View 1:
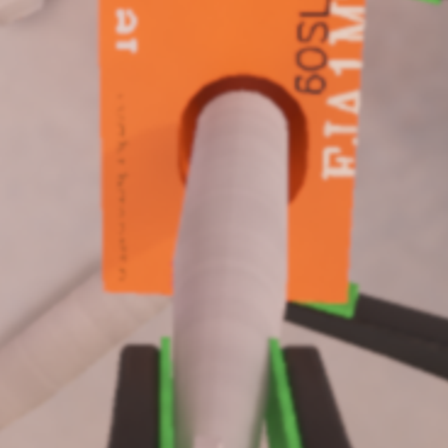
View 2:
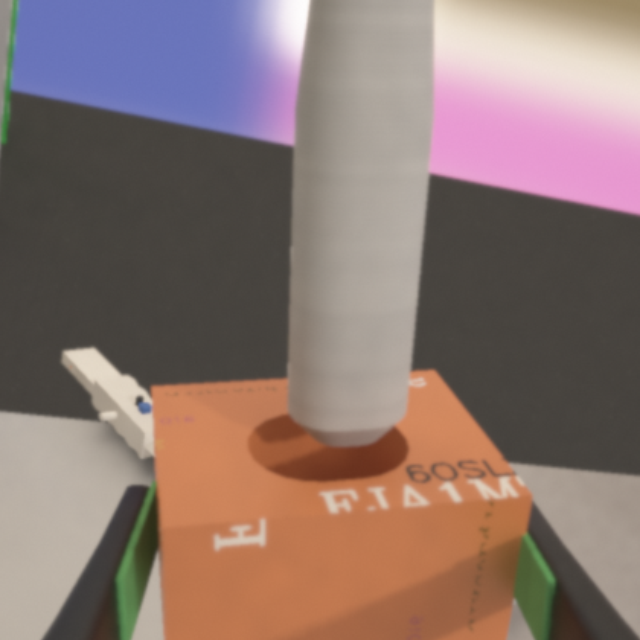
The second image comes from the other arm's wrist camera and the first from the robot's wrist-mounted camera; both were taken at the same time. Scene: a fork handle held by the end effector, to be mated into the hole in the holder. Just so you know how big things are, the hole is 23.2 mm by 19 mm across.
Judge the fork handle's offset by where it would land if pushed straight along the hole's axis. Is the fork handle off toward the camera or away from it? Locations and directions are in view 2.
away
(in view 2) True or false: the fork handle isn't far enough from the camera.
False
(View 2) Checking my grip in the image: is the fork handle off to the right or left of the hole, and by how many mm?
Right, 2.3 mm
